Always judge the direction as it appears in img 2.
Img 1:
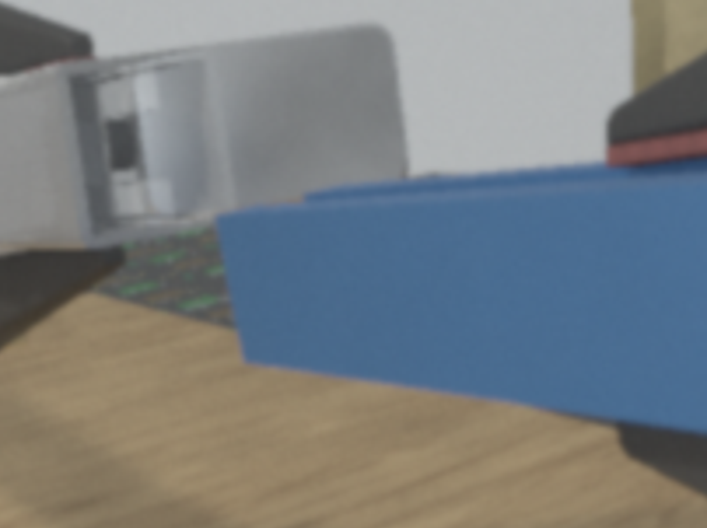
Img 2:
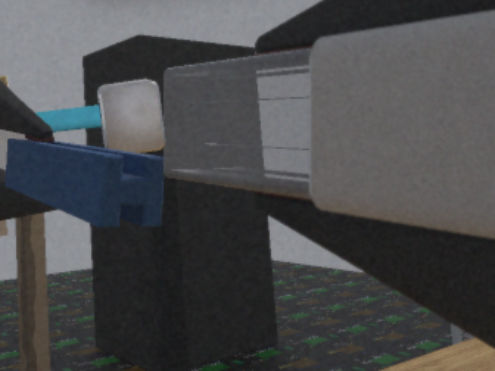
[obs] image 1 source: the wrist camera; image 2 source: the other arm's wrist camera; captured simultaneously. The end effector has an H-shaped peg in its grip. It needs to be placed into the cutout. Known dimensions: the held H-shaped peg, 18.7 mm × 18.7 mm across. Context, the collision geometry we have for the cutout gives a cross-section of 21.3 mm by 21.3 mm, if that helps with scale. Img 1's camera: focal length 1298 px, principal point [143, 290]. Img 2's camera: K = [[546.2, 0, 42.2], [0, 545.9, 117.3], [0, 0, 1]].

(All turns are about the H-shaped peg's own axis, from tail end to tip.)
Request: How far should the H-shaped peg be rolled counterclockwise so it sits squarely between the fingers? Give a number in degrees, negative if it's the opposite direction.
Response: 11.6
